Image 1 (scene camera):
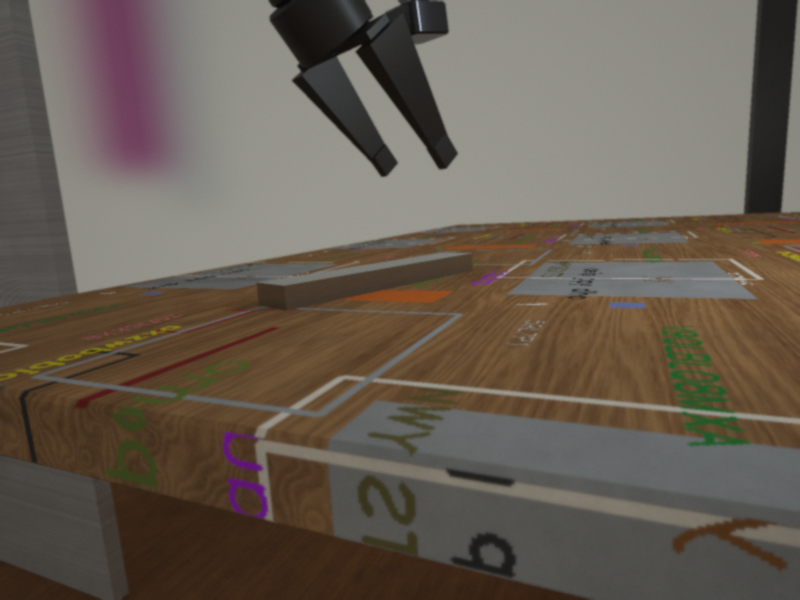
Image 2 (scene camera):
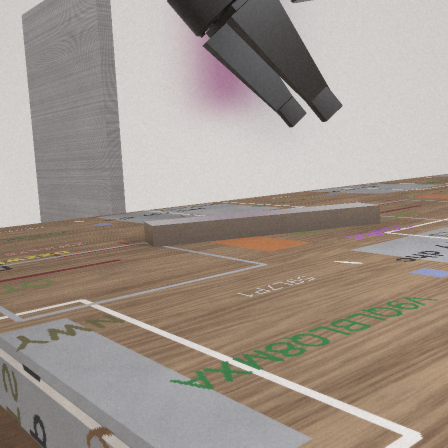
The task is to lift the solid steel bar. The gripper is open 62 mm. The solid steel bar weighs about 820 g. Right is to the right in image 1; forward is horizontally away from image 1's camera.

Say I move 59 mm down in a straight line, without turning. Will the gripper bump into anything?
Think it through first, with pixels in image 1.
Path of the gripper's tip: (417, 166) to (420, 238)
Height above the table: 92 mm to 34 mm
Nothing is in the way.
Answer: No
